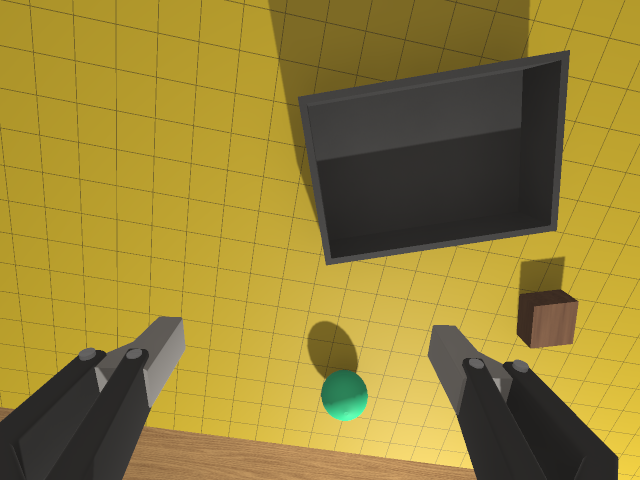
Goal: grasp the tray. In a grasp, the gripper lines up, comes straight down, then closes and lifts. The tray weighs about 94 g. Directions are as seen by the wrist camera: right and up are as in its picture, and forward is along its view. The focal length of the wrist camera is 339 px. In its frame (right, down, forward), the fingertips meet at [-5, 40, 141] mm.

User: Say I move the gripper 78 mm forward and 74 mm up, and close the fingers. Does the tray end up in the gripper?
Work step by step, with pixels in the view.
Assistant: Open fingertips: [232, 184] and [391, 190]
Their height above the table: 13 mm
Way in: clear.
The fingers overlap it by 24 mm from their tips.
Width at the pads: 6 mm
Once gripped, the pads press on it head-on.
Weight: about 94 g
Center of mass: [423, 163], 69 mm horizontally from the middle of where it's gripped
The pads can hold that.
Answer: Yes.

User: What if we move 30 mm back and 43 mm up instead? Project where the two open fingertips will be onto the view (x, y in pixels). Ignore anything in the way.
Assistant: [146, 227] and [459, 239]
